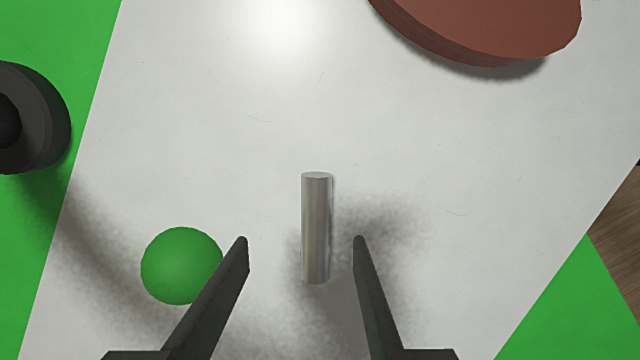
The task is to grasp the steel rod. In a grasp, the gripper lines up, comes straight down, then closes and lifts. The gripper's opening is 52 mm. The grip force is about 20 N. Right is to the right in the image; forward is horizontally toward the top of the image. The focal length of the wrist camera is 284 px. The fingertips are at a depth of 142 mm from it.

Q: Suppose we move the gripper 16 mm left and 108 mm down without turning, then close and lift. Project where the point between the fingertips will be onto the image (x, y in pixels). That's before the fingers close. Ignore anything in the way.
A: [291, 196]

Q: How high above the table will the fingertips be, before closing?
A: 5 mm

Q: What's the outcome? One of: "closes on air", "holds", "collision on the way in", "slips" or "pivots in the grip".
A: collision on the way in
